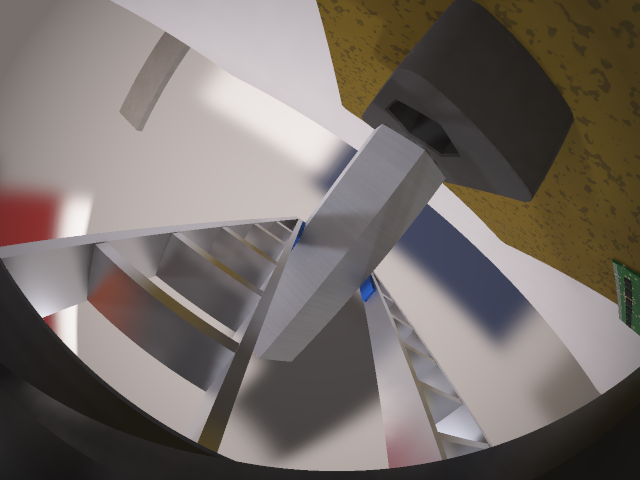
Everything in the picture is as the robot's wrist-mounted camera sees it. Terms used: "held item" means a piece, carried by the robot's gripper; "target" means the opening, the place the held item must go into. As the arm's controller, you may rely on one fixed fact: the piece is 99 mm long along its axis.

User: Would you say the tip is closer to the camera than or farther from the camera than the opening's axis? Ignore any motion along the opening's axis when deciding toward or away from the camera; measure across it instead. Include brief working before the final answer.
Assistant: Tip at x=410, y=149, opening at x=421, y=130
Gap along the axis ≈ 10.1 mm
Pushed straight in, it lands at x=425, y=129
Its miss has a component of 3.0 px closer to the camera
Scale that way ≈ 0.79 px/mm
Offset = 3.0 / 0.79 = 3.8 mm
=> closer
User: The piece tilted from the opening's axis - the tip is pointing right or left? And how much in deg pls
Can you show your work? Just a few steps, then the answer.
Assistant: Tip at x=410, y=149
50 mm back along its center line: x=330, y=254
If it were straight, that would be at x=330, y=254
The difference has a component of 0.5 px right
At about 2.6 px/mm, that's 0.5 / 2.6 = 0.2 mm
Its tail end leans asin(0.2 / 50) = 0° that way
=> 0°
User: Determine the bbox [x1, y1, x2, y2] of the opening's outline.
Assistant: [387, 102, 456, 155]
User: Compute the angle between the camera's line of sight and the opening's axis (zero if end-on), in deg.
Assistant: 72
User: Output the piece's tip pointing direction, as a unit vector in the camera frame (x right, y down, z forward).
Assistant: [0.58, -0.77, -0.26]
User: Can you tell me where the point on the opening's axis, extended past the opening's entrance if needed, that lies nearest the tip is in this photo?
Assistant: x=407, y=150
